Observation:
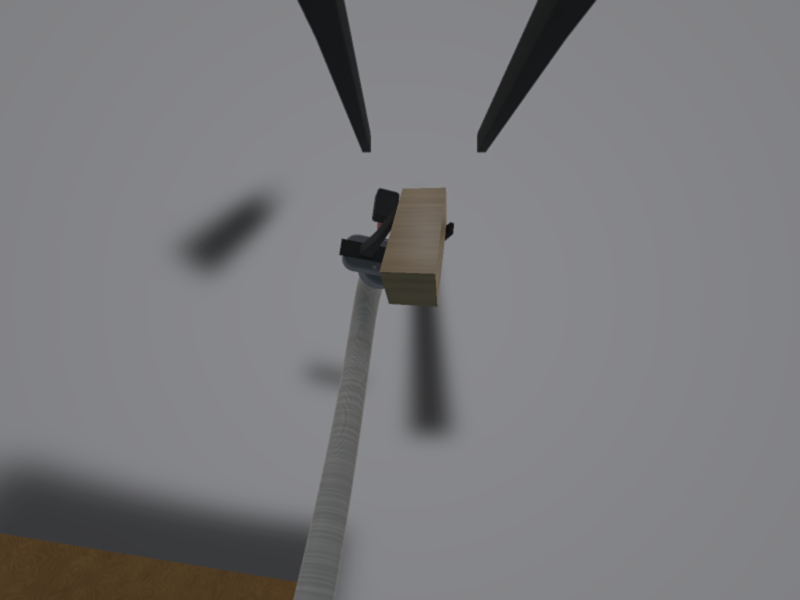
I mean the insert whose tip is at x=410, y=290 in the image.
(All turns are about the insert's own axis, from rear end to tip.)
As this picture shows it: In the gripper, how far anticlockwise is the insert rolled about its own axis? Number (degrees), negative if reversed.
25
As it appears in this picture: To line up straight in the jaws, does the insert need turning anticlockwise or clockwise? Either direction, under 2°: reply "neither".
clockwise
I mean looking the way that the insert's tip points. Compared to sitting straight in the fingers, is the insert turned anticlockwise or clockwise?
clockwise
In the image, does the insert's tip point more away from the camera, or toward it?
toward
